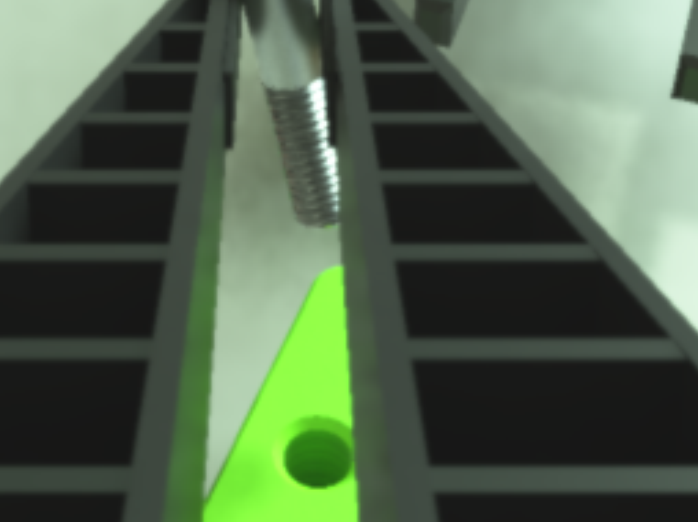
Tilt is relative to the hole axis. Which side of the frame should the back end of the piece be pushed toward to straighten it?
Right
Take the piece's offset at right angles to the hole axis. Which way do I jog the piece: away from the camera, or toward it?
toward
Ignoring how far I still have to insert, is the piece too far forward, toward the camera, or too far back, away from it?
It's too far back.
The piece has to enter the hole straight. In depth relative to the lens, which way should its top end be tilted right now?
Toward the lens
